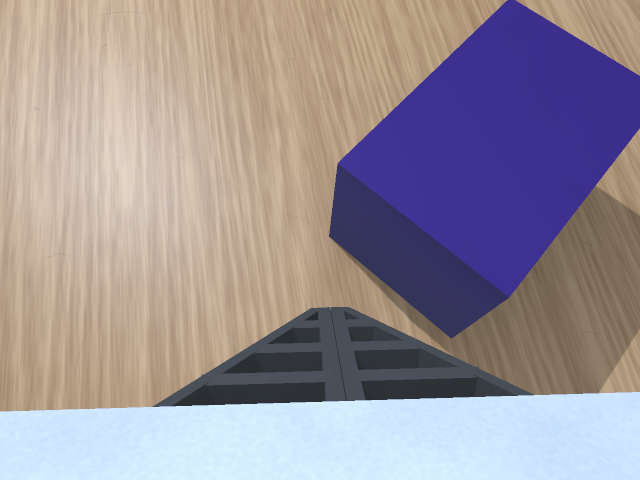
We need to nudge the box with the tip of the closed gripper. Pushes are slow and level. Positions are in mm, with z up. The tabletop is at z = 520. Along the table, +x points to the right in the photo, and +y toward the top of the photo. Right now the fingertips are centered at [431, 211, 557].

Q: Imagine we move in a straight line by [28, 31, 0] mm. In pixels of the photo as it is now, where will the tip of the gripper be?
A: [430, 216]

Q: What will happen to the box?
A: It slides along with almost no turn.
